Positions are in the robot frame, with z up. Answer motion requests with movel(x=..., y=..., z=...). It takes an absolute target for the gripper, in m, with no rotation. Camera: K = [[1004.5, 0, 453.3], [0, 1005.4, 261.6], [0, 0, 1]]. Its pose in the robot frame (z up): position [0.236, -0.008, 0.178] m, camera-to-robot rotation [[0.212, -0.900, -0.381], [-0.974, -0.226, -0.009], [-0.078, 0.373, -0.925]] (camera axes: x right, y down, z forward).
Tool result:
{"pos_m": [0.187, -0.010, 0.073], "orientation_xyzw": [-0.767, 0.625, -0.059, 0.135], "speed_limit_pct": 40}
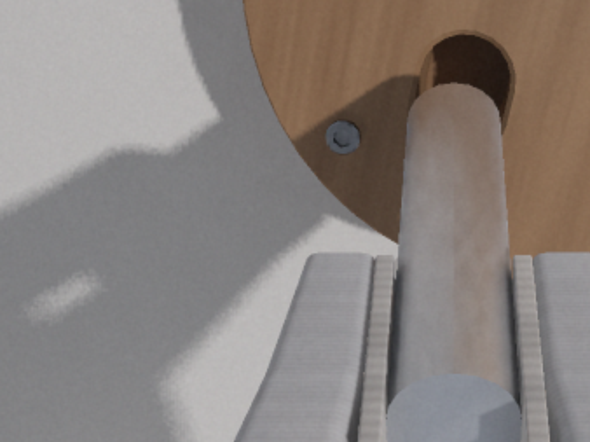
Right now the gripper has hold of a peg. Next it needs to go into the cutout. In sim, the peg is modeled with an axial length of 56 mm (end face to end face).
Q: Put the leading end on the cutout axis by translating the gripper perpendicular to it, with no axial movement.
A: movel(x=0.191, y=-0.010, z=0.073)
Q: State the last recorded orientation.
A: [-0.767, 0.625, -0.059, 0.135]
